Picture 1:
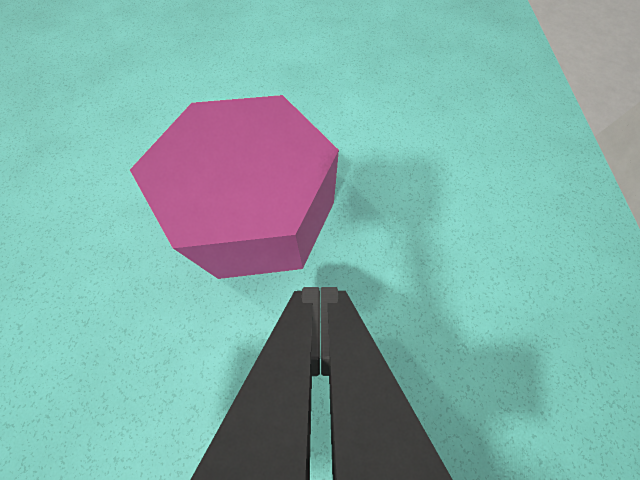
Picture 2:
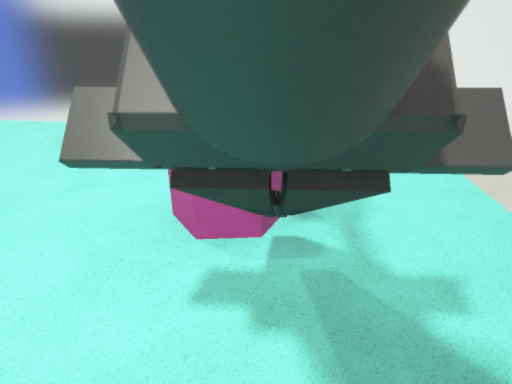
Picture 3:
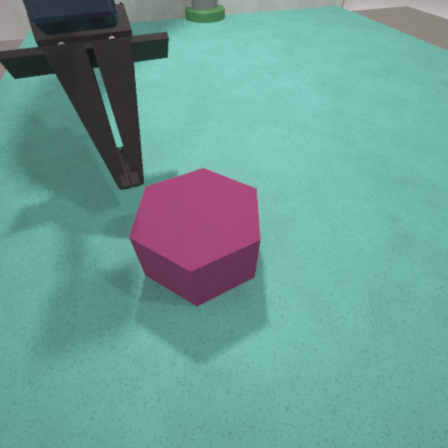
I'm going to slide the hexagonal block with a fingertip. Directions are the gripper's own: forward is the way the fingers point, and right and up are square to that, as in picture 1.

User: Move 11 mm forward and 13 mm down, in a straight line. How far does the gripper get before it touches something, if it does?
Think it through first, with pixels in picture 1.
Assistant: Path of the gripper's tip: [320, 294] to [320, 302]
Height above the table: 30 mm to 13 mm
Nothing is in the way.
Answer: All the way

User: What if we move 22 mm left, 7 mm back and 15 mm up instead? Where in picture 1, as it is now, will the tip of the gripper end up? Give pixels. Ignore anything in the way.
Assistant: [252, 273]

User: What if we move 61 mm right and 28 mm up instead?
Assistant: [507, 226]

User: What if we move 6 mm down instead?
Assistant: [320, 307]

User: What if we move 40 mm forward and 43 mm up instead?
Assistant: [319, 157]
